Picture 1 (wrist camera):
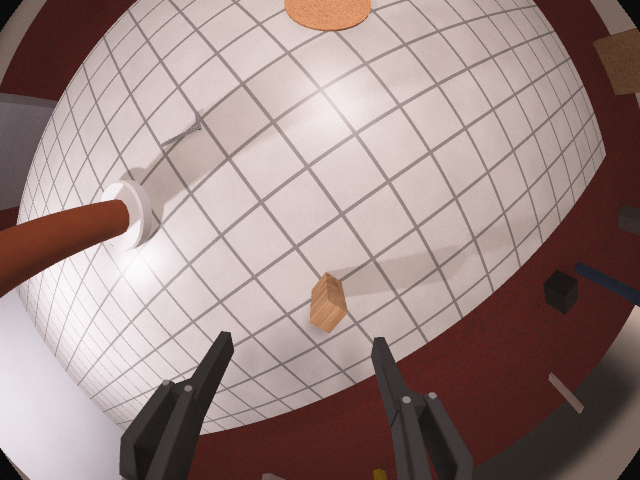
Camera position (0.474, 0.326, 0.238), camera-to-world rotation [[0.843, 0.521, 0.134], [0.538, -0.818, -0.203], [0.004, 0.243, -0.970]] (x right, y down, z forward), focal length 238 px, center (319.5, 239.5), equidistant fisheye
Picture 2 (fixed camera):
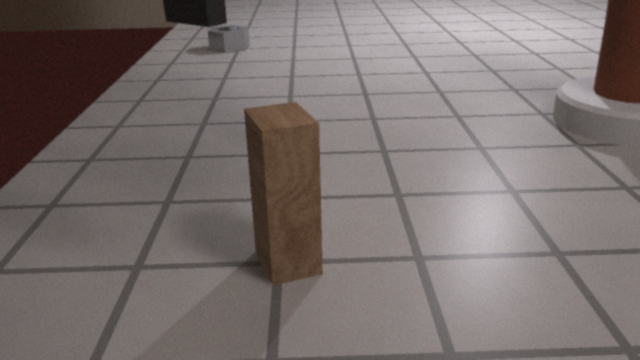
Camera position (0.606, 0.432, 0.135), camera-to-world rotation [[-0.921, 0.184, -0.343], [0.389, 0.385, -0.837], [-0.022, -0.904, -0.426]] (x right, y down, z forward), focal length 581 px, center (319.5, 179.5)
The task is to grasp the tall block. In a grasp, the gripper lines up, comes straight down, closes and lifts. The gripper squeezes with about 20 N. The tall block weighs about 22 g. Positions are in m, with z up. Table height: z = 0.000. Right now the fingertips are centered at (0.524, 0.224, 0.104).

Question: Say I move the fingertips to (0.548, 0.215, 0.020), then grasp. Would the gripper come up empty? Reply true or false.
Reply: true

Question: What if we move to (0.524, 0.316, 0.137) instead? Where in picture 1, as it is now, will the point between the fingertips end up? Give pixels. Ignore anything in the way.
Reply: (396, 262)

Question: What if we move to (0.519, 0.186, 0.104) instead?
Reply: (271, 373)

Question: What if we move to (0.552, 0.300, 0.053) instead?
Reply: (380, 261)

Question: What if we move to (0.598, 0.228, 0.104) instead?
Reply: (382, 378)
